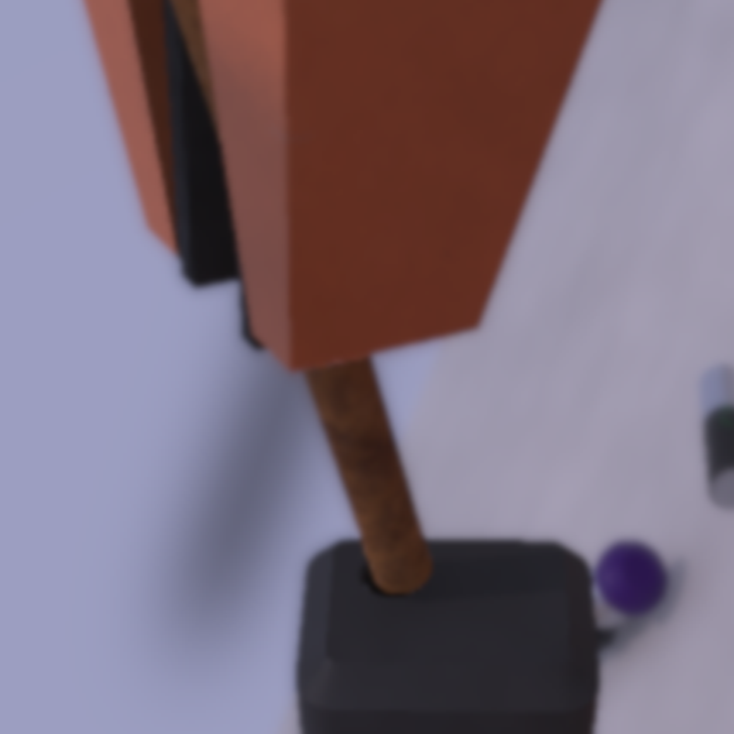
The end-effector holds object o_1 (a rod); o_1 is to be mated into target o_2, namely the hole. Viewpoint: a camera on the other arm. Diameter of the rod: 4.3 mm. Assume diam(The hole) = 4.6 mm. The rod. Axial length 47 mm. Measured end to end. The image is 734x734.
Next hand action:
Swing the rod's back end 11° right and 12° farther from the camera, pivoting on its tip. Shift the rod 0.7 mm left and 1.3 mm farther from the camera. Then guide it straight in.
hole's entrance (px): [393, 573]
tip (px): [403, 569]
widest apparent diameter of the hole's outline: 62 px
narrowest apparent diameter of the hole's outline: 40 px
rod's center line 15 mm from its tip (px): [355, 421]
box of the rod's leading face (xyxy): [373, 545, 432, 594]
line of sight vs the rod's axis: 39°
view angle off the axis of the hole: 50°
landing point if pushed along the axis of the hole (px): [403, 585]
